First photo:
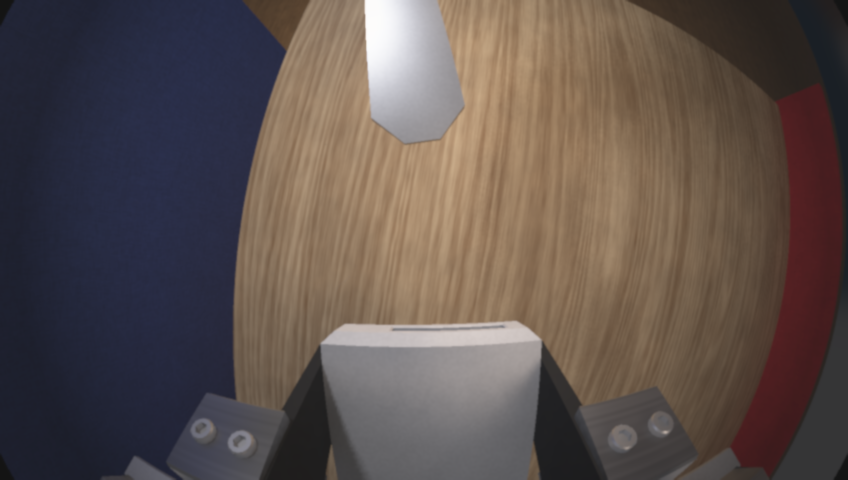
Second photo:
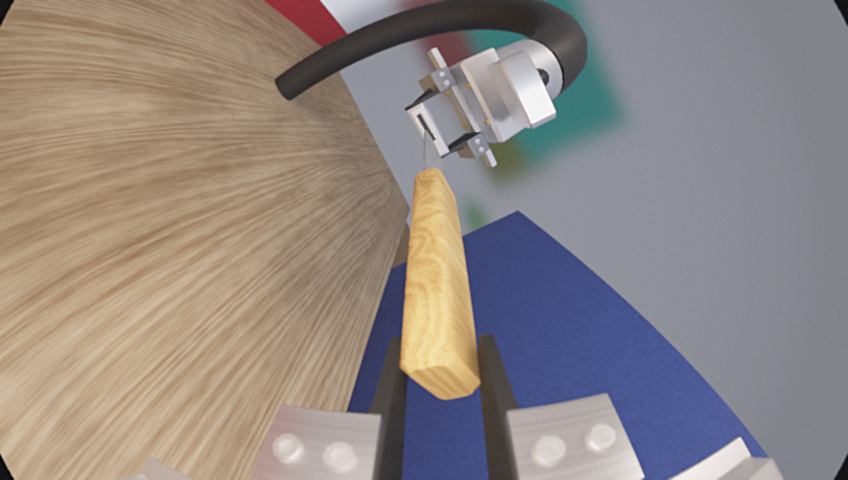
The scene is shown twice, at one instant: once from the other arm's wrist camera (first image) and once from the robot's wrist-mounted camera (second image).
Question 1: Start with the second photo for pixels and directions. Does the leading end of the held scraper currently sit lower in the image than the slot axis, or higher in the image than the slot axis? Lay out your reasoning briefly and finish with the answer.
Tip at [432, 141], slot at [426, 127]
Gap along the axis ≈ 40.5 mm
Pushed straight in, it lands at [432, 131]
Its miss has a component of 3.4 px toward the bottom of the picture
Scale that way ≈ 1.24 px/mm
Offset = 3.4 / 1.24 = 2.7 mm
Final answer: Lower
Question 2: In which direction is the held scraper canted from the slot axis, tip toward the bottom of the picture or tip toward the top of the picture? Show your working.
Tip at [432, 141]
50 mm back along its center line: [434, 172]
If it were straight, that would be at [432, 160]
The difference has a component of 11.5 px toward the bottom of the picture
At about 1.92 px/mm, that's 11.5 / 1.92 = 6.0 mm
Its back end leans asin(6.0 / 50) = 7° that way, so its tip points toward the top of the picture
Final answer: Up
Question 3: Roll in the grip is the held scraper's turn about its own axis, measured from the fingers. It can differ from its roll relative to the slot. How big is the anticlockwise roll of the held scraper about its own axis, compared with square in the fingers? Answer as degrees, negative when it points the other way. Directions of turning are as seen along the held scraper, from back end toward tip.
+24
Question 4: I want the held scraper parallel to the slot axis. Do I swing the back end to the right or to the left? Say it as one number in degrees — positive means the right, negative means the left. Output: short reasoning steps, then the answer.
Tip at [432, 141]
50 mm back along its center line: [434, 172]
If it were straight, that would be at [432, 160]
The difference has a component of 1.8 px to the right
At about 2.02 px/mm, that's 1.8 / 2.02 = 0.9 mm
Its back end leans asin(0.9 / 50) = 1° that way, so its tip points to the left
Final answer: -1
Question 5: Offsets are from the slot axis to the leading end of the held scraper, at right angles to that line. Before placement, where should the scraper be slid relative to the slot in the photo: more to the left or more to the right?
It should be slid more to the left.
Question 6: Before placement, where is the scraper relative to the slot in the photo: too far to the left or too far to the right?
It's too far to the right.
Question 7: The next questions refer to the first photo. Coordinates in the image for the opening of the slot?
[448, 328]
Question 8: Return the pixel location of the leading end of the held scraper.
[422, 141]
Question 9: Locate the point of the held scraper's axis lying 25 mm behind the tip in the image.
[410, 59]
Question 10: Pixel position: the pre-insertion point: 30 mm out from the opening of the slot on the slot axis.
[446, 190]
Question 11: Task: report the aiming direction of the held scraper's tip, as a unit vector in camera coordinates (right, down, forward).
[0.13, 0.98, -0.14]
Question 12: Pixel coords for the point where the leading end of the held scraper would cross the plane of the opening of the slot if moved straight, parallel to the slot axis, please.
[425, 331]
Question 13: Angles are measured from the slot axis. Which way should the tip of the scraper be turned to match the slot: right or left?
Left
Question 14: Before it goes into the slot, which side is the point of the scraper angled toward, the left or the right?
It's angled toward the right.
